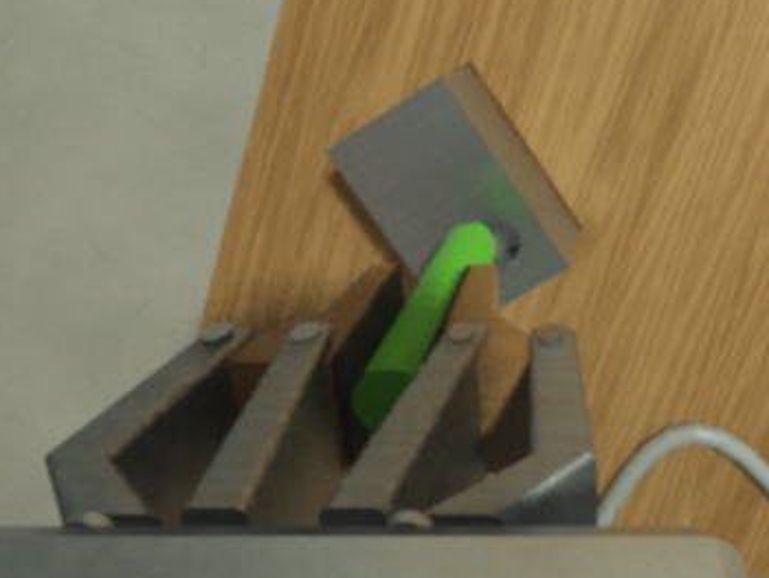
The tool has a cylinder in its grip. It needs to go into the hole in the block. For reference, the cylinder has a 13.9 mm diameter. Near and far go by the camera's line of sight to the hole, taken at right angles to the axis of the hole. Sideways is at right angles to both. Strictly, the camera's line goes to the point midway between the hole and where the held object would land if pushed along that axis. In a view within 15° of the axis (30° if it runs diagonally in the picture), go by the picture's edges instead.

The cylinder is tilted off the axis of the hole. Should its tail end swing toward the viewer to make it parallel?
yes
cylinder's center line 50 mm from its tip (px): (420, 347)
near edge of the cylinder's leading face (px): (483, 224)
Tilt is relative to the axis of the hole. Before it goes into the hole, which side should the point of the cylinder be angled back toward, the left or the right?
It should be angled back toward the right.
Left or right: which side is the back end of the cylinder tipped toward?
Right
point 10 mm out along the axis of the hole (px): (484, 261)
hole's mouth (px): (492, 246)
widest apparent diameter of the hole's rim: 52 px
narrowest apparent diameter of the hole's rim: 49 px
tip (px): (477, 234)
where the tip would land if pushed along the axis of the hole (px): (483, 225)
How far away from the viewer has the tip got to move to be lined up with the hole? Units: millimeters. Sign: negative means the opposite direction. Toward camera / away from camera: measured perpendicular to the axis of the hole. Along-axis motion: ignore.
4.5
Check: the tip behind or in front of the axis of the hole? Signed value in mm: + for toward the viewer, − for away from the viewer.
4.5
